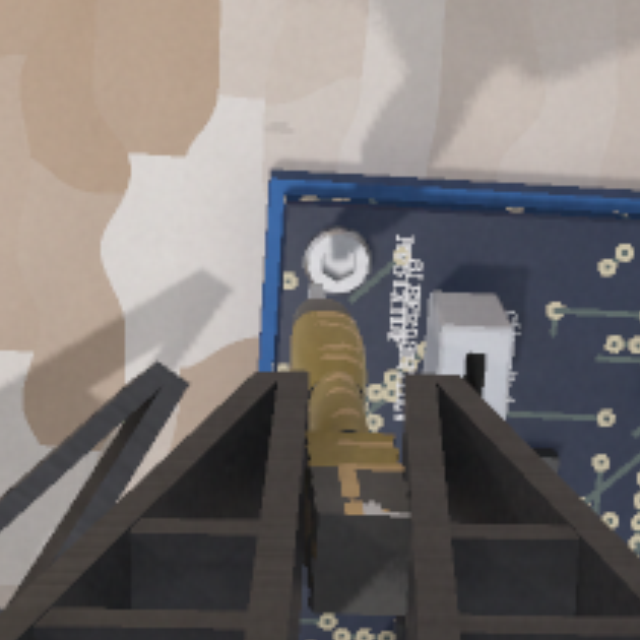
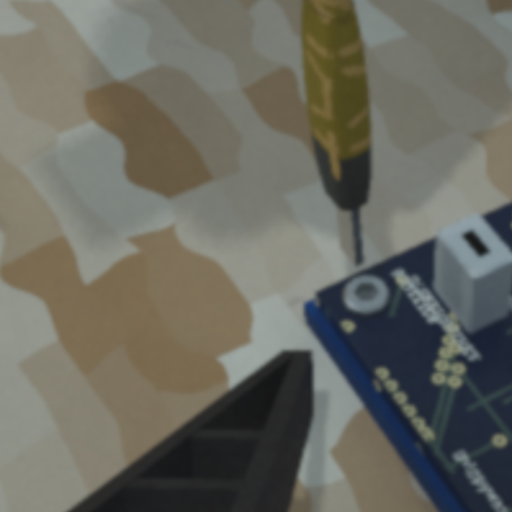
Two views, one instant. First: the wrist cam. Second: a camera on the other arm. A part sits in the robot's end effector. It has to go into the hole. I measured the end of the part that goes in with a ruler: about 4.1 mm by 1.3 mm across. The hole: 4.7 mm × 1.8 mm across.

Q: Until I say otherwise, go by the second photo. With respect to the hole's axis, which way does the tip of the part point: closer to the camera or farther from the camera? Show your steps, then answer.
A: If it were straight, the part would be seen about 40° from end-on
It's seen about 43° from end-on
Its back end leans 43 - 40 = 3° farther from the camera, so its tip points closer to the camera
So: closer
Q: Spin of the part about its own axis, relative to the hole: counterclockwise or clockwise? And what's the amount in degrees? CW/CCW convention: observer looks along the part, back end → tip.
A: 1 degree counterclockwise
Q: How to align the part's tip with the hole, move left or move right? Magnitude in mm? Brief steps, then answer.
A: Tip at (352, 256), hole at (475, 243)
Gap along the axis ≈ 0.3 mm
Pushed straight in, it lands at (352, 257)
Its miss has a component of 123.3 px left
Scale that way ≈ 7.46 px/mm
Offset = 123.3 / 7.46 = 16.5 mm
So: 16.5 mm right
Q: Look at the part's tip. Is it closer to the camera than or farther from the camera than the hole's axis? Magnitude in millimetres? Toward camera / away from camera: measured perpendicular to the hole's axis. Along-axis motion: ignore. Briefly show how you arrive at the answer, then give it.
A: The second photo: tip at (352, 256), hole at (475, 243)
The first photo: tip at (314, 304), hole at (474, 377)
Let g be the gap along the axis, d the offset away from the second photo's camera, and s the offset to the right in the second photo
s ≈ -16.5 mm
In the second photo it looks -3.1 mm out along the axis: 0.65 g + 0.75 d + 0.06 s = -3.1
In the first photo it looks -11.6 mm out along the axis: 0.32 g - 0.51 d + 0.8 s = -11.6
Solving: g = 0.2 mm, d = -3.0 mm
So: 3.0 mm closer
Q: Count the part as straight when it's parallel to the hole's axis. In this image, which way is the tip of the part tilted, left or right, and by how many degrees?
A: Right, 2 degrees
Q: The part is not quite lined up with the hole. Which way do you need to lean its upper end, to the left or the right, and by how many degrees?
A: To the right, 2°
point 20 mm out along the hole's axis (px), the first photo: (500, 446)
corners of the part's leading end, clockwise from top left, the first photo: (308, 282), (322, 283), (320, 326), (306, 325)
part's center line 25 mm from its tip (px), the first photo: (326, 368)
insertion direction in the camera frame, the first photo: [-0.06, -0.31, 0.95]
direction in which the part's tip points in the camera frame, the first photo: [-0.05, -0.26, 0.96]
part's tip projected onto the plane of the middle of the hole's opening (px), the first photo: (314, 303)
